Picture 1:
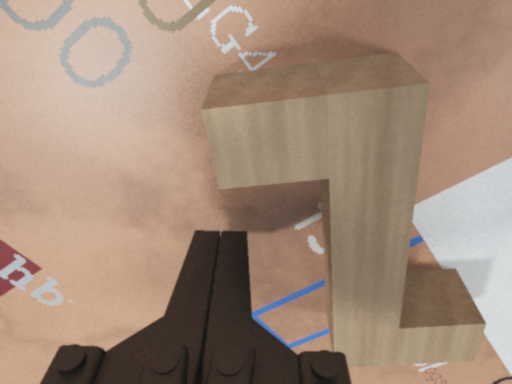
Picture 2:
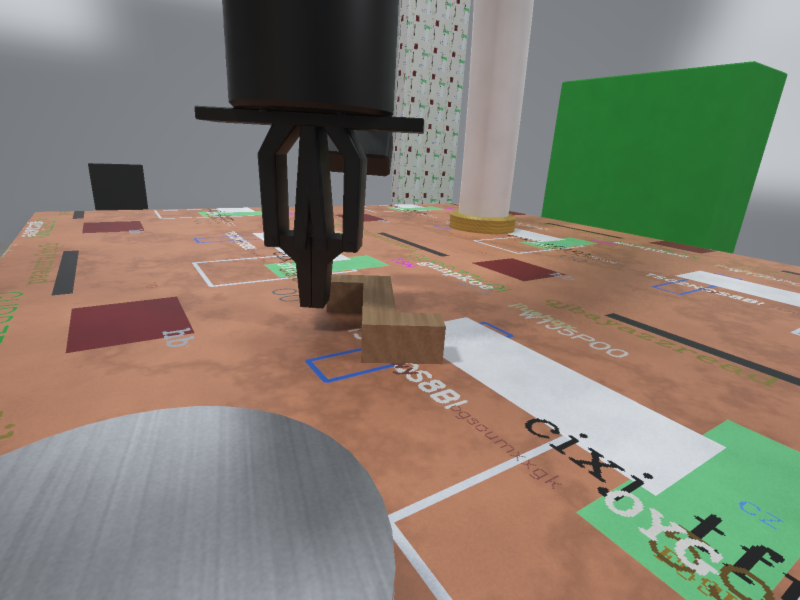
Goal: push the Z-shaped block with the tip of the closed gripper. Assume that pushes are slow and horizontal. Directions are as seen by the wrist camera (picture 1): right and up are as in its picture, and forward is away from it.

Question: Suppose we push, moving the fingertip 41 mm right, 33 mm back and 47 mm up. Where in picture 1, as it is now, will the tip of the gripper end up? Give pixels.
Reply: (454, 3)

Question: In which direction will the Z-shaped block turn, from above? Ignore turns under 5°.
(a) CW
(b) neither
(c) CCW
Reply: a
